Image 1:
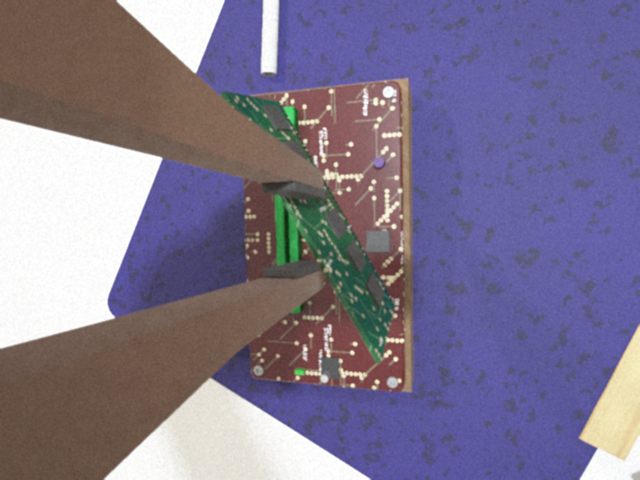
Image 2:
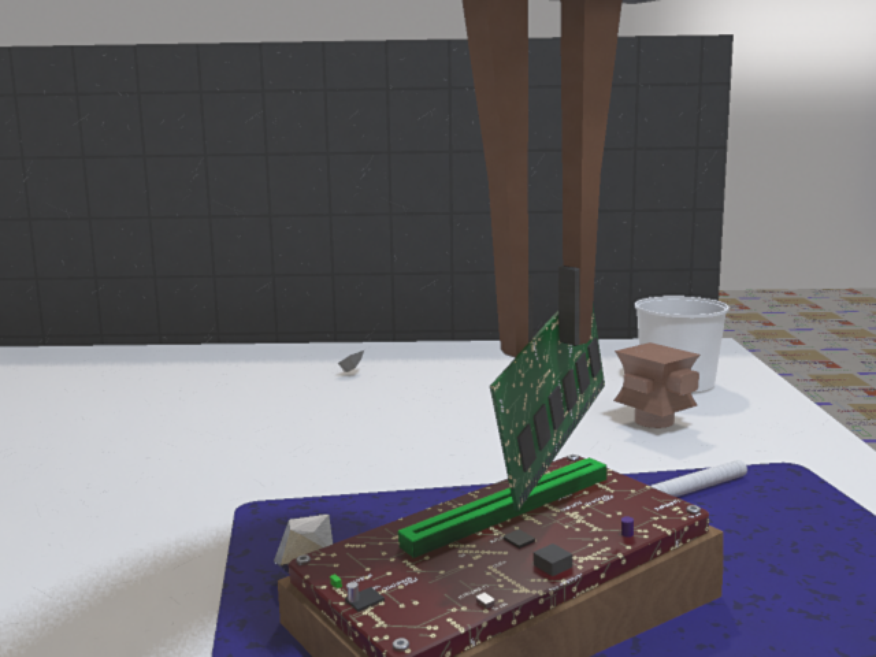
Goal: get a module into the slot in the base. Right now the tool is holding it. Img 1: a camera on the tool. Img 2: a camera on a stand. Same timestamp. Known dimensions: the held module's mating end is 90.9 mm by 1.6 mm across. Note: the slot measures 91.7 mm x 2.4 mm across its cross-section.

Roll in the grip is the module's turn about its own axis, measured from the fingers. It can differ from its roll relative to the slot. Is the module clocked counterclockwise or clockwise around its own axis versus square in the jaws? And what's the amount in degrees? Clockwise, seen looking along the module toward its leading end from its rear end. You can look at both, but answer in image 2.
counterclockwise, 27.1 degrees
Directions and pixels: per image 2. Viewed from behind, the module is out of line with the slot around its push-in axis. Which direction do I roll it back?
Clockwise
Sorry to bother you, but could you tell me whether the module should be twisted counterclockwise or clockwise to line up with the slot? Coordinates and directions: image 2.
Clockwise
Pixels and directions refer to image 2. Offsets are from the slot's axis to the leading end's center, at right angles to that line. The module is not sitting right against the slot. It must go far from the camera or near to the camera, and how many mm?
Far from the camera, by 25 mm.
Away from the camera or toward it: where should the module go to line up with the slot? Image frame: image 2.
Away from it
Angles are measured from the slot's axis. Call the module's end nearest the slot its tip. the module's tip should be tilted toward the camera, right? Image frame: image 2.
yes
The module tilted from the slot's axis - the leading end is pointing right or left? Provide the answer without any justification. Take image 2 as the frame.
right
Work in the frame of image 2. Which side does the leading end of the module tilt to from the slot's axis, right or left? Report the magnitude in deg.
right, 6.8 degrees
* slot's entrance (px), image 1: (285, 211)
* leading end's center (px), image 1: (337, 205)
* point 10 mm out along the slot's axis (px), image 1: (278, 211)
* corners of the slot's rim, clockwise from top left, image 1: (280, 119), (285, 119), (290, 301), (286, 300)
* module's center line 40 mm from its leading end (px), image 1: (308, 226)
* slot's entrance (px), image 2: (508, 495)
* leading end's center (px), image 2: (564, 441)
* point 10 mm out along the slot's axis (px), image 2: (507, 473)
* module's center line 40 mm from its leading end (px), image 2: (547, 343)
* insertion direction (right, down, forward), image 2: [0.07, 0.96, 0.27]
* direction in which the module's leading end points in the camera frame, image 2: [0.20, 0.91, 0.36]
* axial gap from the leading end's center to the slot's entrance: 3.3 cm
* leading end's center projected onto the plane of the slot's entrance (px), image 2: (567, 523)
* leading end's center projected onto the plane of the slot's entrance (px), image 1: (353, 205)
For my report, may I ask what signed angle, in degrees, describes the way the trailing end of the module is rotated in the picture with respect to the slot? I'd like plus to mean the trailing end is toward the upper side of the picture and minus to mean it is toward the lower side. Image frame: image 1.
-9.2°
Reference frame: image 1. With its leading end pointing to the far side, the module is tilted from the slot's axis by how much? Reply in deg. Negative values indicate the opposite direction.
0.5
